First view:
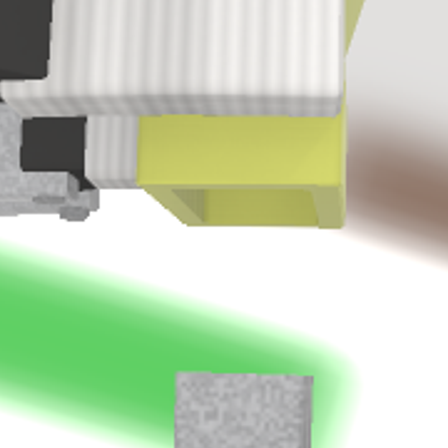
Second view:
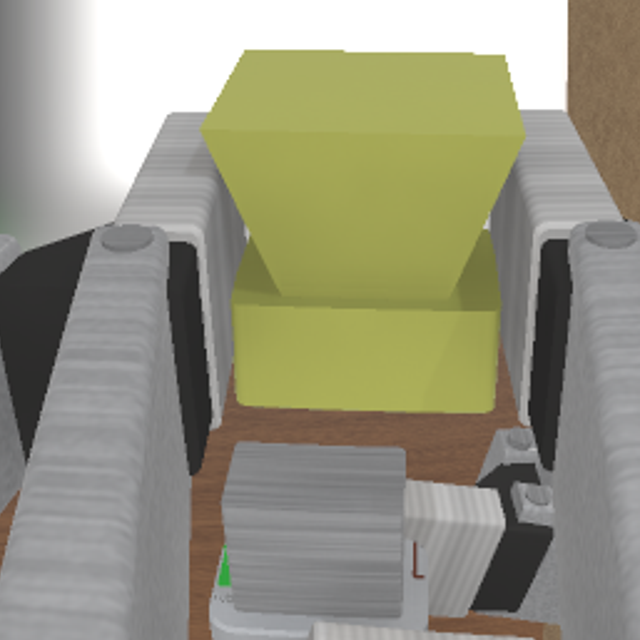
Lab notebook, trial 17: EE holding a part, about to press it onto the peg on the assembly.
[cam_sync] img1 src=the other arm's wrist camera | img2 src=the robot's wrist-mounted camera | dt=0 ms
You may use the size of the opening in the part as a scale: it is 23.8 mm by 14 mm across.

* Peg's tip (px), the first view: [250, 374]
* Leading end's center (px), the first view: [251, 208]
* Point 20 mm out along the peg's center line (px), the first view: [255, 203]
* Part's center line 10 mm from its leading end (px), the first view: [254, 120]
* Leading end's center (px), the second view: [368, 363]
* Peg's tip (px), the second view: [315, 477]
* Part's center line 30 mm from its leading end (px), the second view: [368, 135]
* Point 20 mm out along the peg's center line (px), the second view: [310, 352]
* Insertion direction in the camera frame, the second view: [-0.01, 0.94, 0.35]
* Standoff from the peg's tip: 18.3 mm
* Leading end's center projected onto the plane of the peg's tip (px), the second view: [369, 477]
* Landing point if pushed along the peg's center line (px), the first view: [247, 373]
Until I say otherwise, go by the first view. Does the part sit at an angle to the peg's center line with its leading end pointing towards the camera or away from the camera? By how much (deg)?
0 degrees
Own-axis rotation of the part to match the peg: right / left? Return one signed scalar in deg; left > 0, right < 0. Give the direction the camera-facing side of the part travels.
0
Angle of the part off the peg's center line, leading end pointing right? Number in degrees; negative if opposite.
0
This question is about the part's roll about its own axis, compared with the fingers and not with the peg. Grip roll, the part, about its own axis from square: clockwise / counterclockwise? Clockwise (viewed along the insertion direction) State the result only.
Clockwise
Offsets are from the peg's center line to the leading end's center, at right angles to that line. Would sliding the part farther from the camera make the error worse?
No
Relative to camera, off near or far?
Near
